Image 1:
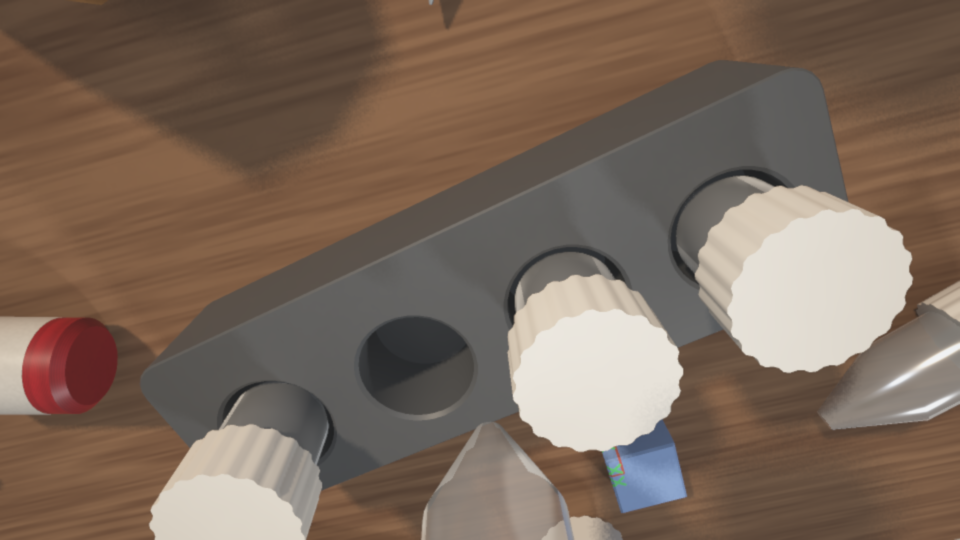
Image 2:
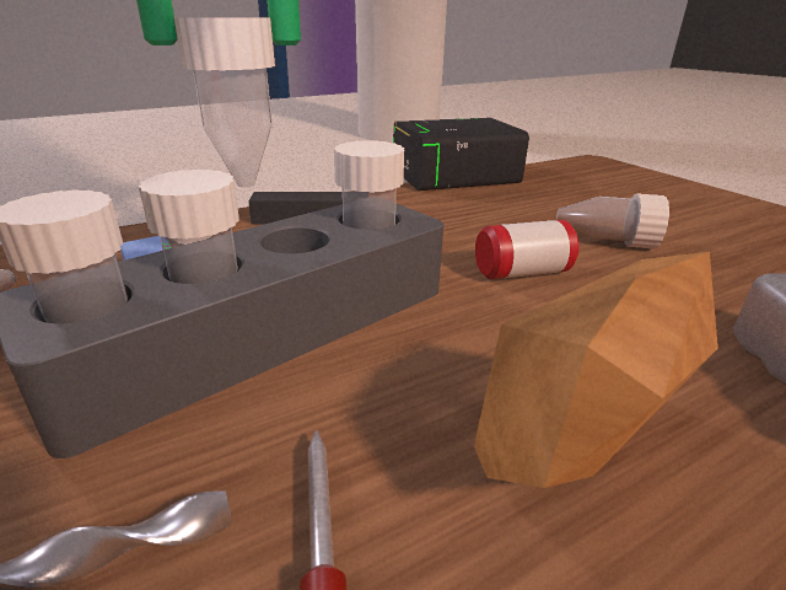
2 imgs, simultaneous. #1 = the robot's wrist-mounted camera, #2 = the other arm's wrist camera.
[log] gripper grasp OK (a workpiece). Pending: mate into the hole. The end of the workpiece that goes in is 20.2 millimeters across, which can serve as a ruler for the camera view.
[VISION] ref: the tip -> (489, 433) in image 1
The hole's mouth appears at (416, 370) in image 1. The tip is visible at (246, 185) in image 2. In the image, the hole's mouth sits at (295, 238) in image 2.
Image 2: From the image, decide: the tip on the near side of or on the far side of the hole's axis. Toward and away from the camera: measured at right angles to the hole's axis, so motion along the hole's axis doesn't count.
Near side

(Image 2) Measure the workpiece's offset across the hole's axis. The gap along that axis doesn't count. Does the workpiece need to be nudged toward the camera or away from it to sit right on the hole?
Away from it

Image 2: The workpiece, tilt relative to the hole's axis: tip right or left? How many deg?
1° right

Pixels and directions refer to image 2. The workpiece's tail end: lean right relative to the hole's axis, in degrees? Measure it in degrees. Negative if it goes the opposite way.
-1

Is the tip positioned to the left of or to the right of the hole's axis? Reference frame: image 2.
Left

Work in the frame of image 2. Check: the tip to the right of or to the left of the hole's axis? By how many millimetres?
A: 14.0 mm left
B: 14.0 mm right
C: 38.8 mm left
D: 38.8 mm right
A
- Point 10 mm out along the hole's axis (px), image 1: (411, 400)
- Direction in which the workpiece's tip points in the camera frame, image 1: [-0.03, -0.41, 0.91]
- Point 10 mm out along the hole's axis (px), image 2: (292, 210)
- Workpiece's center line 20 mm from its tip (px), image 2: (237, 119)
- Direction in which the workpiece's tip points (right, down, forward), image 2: [0.00, 0.87, 0.49]
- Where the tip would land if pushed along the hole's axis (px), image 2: (253, 242)
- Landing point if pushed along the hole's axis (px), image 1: (486, 368)
